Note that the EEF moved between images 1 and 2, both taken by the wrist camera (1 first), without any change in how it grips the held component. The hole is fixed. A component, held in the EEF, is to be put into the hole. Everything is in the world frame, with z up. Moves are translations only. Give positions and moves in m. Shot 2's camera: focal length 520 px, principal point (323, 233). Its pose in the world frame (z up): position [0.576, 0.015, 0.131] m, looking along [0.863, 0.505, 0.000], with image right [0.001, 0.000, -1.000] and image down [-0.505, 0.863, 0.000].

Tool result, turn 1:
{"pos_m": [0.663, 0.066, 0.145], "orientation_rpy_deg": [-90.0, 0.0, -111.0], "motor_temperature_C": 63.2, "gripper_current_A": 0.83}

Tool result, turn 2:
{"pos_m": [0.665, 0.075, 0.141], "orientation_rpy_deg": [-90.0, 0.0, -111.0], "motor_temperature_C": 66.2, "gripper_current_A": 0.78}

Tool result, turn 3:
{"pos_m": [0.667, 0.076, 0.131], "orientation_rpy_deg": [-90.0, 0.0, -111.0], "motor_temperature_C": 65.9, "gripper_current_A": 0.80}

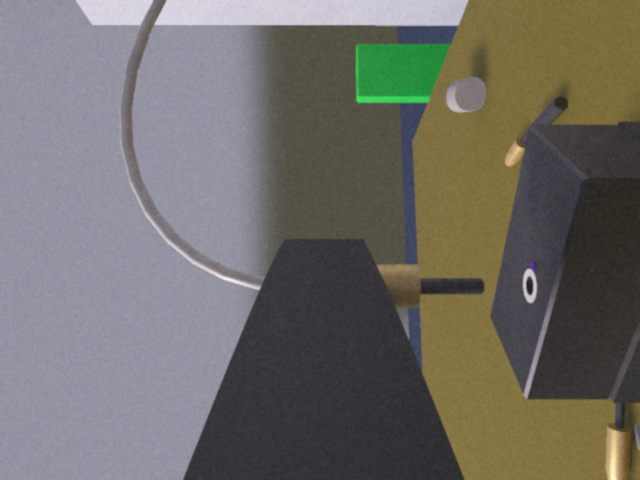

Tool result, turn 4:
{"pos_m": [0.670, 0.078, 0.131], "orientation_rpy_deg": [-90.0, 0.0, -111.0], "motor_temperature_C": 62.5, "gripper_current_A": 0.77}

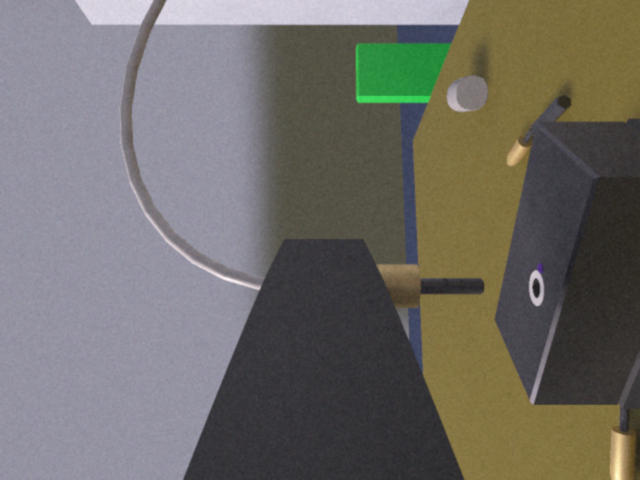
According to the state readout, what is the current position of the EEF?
[0.670, 0.078, 0.131]
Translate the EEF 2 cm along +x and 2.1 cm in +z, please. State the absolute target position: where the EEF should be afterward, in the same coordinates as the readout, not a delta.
[0.690, 0.078, 0.152]
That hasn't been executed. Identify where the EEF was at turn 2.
[0.665, 0.075, 0.141]
